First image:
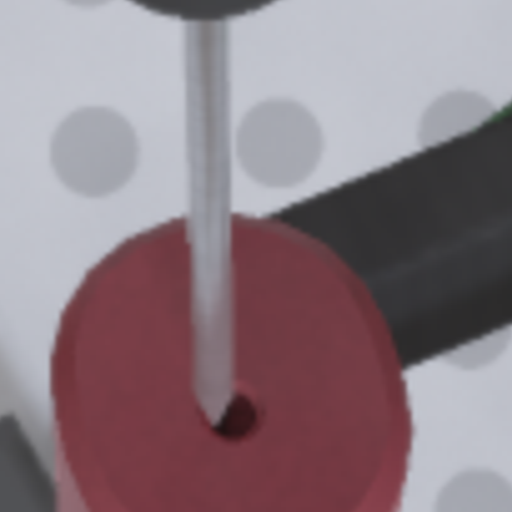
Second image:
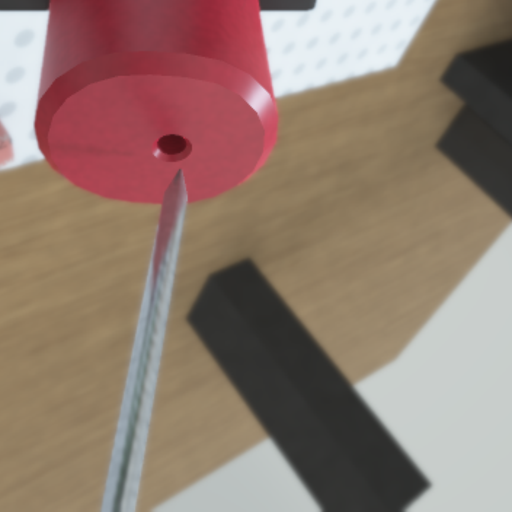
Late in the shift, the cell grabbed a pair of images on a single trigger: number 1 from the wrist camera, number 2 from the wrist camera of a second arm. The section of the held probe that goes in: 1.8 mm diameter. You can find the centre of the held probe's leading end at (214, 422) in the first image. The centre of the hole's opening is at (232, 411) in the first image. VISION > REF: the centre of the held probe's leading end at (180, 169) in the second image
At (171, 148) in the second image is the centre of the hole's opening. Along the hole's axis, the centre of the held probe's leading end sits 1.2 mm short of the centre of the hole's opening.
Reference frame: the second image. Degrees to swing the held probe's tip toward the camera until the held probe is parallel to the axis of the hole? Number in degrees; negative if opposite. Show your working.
If it were straight, the held probe would be seen about 49° from end-on
It's seen about 47° from end-on
Its back end leans 49 - 47 = 2° toward the camera, so its tip points away from the camera
So: 2

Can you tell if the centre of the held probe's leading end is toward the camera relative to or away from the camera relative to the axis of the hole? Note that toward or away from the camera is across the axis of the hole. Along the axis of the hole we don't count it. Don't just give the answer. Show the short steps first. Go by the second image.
The second image: tip at (180, 169), hole at (171, 148)
The first image: tip at (214, 422), hole at (232, 411)
Let g be the gap along the axis, d the offset away from the second image's camera, and s the offset to the right in the second image
s ≈ 0.6 mm
In the second image it looks 1.7 mm out along the axis: 0.74 g + 0.68 d = 1.7
In the first image it looks -0.8 mm across the axis (right is positive): -0.87 d + 0.49 s = -0.8
Solving: g = 1.1 mm, d = 1.3 mm
So: Away

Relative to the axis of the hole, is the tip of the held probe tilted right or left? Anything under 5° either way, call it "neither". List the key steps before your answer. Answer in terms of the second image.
Tip at (180, 169)
20 mm back along its center line: (134, 416)
If it were straight, that would be at (192, 426)
The difference has a component of 56.9 px left
At about 16.88 px/mm, that's 56.9 / 16.88 = 3.4 mm
Its back end leans asin(3.4 / 20) = 10° that way, so its tip points right
So: Right
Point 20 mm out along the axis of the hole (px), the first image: (244, 220)
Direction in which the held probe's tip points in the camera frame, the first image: [0.04, 0.73, 0.68]
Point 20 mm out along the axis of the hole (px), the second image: (181, 397)
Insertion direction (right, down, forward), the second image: [-0.01, -0.67, 0.74]
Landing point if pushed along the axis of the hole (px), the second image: (180, 158)
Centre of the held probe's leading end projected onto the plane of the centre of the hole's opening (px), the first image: (214, 432)

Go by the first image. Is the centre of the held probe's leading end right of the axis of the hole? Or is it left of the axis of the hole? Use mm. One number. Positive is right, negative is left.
-0.8

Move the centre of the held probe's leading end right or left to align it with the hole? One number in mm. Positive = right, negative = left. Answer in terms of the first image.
0.8
